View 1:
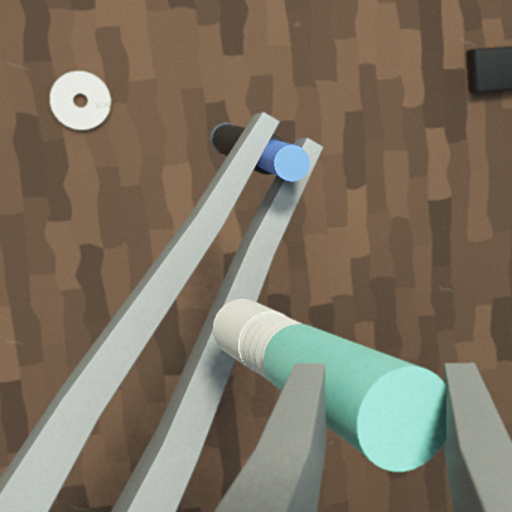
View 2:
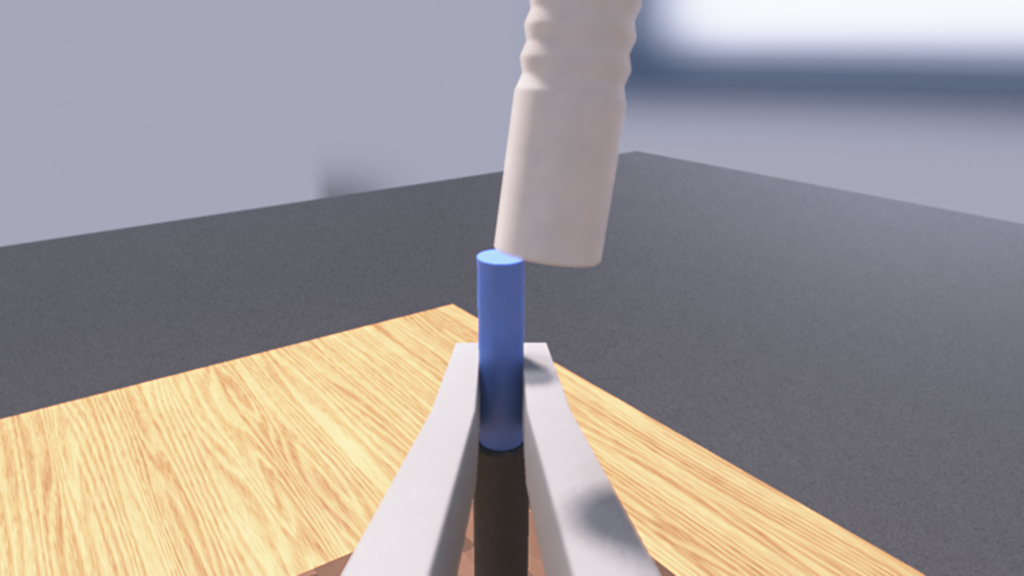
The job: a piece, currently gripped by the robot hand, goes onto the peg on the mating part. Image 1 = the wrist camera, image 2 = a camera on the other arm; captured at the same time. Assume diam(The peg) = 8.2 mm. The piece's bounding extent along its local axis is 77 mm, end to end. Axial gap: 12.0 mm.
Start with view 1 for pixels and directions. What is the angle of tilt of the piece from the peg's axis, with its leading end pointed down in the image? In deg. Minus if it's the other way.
3

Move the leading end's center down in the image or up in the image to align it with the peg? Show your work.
Leading end at [240, 327], peg at [292, 163]
Gap along the axis ≈ 12.0 mm
Pushed straight on, it lands at [234, 314]
Its miss has a component of 149.3 px down in the image
Scale that way ≈ 4.34 px/mm
Offset = 149.3 / 4.34 = 34.4 mm
Answer: Up

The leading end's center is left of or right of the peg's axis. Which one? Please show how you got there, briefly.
Leading end at [240, 327], peg at [292, 163]
Gap along the axis ≈ 12.0 mm
Pushed straight on, it lands at [234, 314]
Its miss has a component of 61.7 px left
Scale that way ≈ 4.4 px/mm
Offset = 61.7 / 4.4 = 14.0 mm
Answer: Left

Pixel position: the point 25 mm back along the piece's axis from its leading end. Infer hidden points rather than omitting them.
[280, 349]

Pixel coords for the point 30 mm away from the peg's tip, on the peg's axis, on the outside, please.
[319, 173]

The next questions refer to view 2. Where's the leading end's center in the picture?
[547, 255]

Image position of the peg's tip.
[501, 256]

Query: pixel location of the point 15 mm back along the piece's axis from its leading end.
[566, 125]

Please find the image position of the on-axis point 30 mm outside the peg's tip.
[501, 73]

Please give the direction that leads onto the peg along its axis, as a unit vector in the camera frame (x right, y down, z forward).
[0.00, 0.94, 0.35]

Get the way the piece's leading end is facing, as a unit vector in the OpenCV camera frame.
[-0.13, 0.97, 0.22]

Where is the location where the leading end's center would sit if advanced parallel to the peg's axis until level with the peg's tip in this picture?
[545, 348]

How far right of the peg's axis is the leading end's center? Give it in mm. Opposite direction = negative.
6.4

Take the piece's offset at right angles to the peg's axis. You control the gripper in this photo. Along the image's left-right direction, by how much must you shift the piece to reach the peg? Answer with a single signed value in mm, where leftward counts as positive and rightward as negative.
+6.4 mm
